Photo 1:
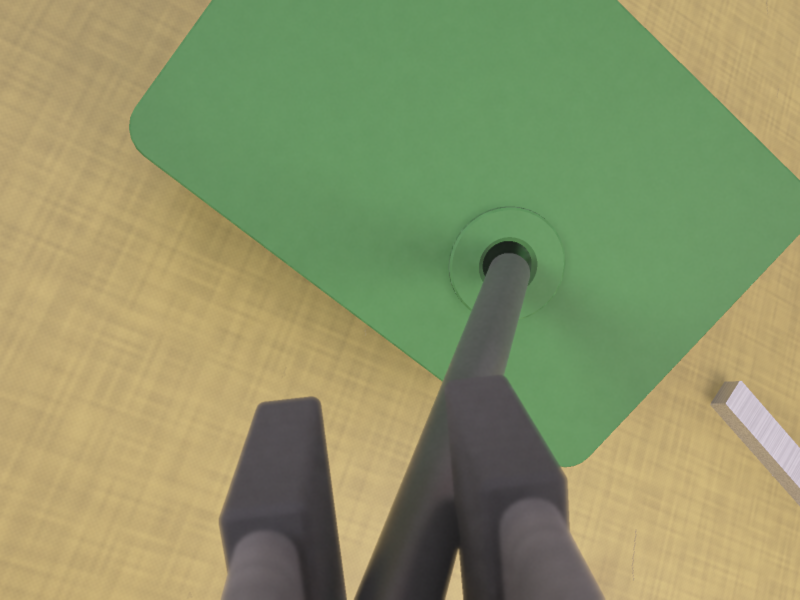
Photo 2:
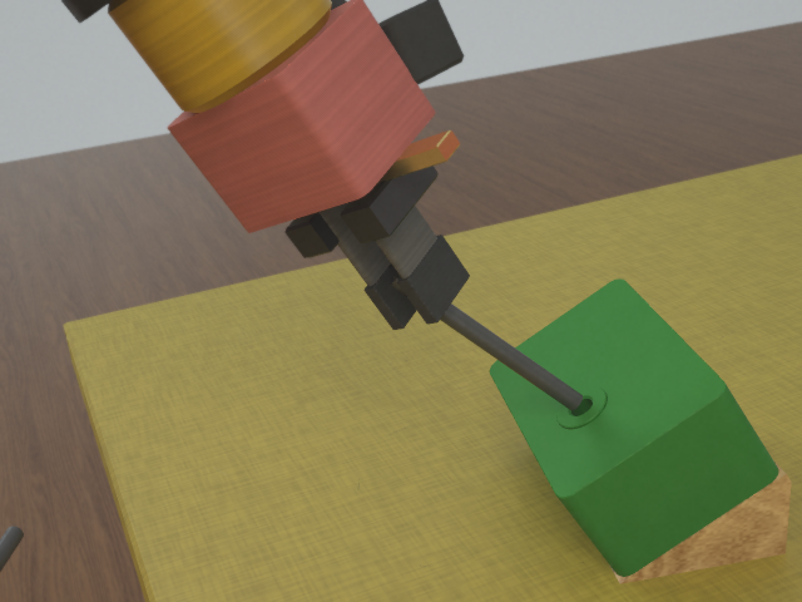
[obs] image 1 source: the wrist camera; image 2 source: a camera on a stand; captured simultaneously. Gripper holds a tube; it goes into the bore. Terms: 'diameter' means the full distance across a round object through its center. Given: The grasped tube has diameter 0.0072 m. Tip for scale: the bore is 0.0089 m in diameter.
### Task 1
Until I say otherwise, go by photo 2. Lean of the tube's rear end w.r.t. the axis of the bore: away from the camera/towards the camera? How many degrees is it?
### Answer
away, 10 deg
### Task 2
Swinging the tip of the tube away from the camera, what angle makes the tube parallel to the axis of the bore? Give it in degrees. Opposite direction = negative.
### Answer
10
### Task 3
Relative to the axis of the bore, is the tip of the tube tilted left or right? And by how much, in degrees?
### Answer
right, 18 deg
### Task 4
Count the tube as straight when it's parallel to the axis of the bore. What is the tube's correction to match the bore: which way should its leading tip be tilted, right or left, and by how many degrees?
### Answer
Left, 18 degrees
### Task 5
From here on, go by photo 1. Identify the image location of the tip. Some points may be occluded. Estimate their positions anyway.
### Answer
(509, 272)
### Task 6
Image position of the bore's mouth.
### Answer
(508, 266)
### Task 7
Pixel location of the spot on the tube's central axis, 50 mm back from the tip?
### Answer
(455, 434)
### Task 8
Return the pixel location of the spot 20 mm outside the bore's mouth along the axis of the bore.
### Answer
(536, 297)
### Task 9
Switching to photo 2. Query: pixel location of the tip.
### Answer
(576, 402)
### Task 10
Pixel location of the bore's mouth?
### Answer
(580, 405)
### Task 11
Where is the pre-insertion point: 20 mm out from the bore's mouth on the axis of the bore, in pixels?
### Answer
(553, 368)
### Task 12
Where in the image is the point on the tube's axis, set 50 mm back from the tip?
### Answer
(469, 328)
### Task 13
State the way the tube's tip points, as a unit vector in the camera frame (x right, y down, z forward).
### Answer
[0.80, 0.55, 0.21]
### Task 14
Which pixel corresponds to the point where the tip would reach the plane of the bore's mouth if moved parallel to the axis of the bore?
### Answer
(579, 407)
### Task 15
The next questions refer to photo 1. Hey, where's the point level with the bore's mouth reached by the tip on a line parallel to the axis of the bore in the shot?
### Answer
(506, 269)
